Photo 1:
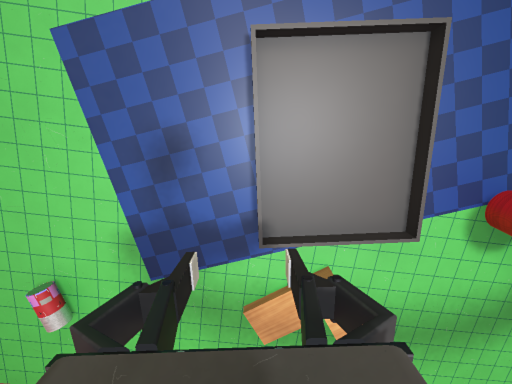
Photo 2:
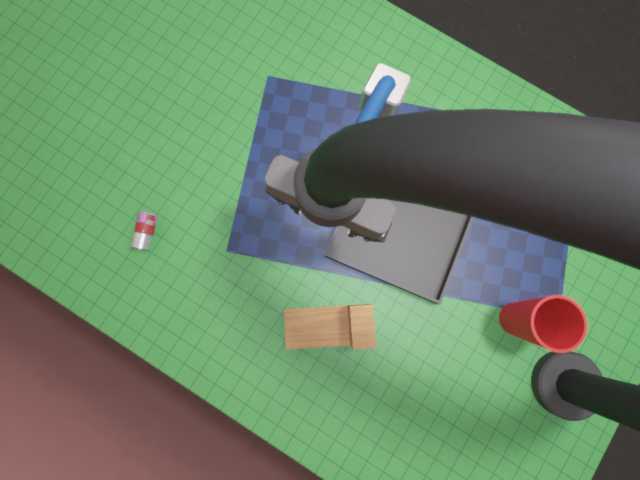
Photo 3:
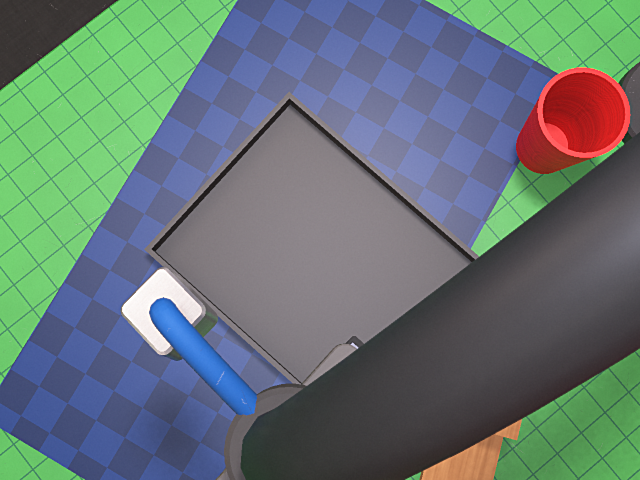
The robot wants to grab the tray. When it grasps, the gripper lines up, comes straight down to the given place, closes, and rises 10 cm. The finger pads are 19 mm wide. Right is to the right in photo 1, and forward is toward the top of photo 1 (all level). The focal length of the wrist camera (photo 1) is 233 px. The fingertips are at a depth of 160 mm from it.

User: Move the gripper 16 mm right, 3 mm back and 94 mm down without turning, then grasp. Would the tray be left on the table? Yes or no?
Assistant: No
